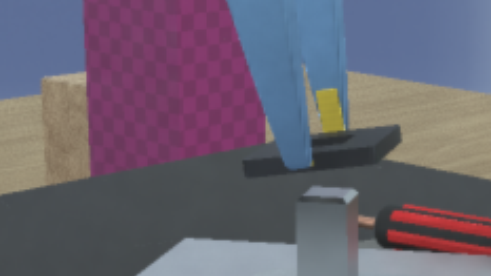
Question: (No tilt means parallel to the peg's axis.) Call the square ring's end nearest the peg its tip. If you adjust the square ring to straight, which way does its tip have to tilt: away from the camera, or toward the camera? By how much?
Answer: Away from the camera, 4 degrees
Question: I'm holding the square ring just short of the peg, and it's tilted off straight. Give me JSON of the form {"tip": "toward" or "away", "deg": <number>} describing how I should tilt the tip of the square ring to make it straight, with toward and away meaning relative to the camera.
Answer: {"tip": "away", "deg": 4}
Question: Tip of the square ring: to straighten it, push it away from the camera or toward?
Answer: Away
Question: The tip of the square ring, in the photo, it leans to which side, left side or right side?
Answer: right
